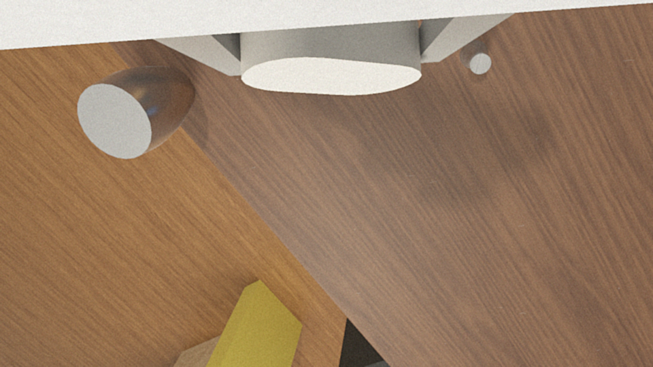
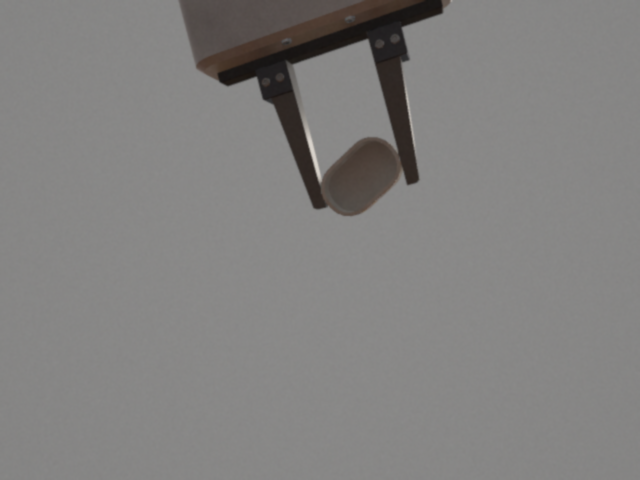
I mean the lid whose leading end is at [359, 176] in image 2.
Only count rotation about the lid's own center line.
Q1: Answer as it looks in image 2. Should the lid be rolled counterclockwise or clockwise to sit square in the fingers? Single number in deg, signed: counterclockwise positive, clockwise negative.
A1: -27
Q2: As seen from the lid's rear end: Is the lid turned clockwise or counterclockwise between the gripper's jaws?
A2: Clockwise
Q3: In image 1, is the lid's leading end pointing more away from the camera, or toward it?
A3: Away
